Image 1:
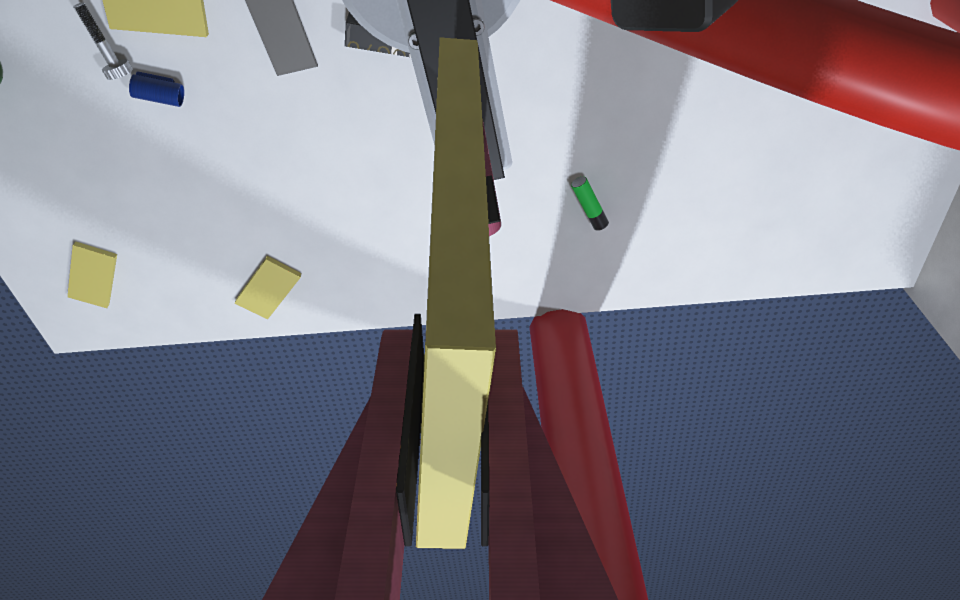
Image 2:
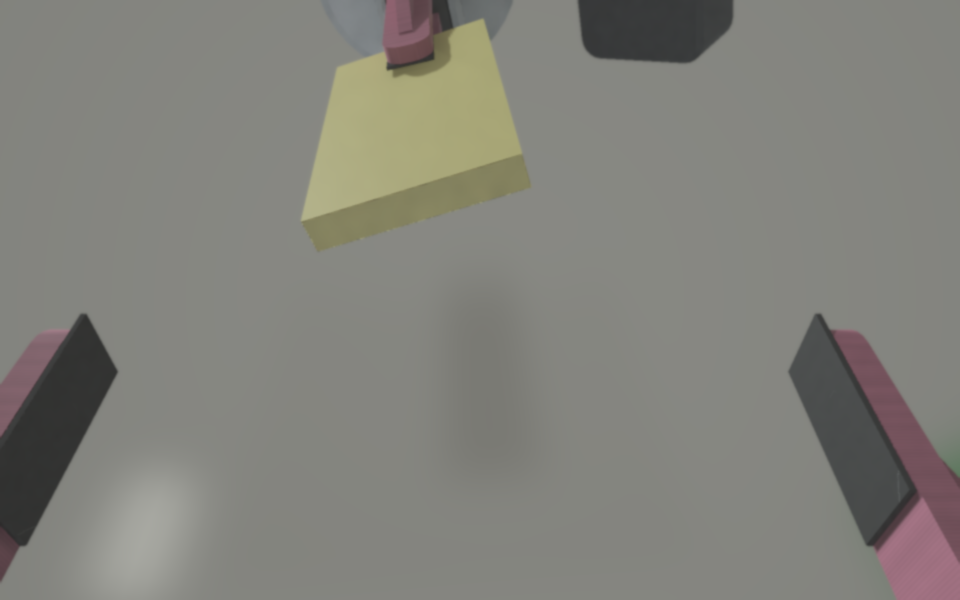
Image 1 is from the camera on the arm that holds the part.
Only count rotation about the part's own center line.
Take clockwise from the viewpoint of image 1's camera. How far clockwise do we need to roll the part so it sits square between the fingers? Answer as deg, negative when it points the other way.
-5
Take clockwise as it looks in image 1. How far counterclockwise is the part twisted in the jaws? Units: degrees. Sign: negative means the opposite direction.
-5
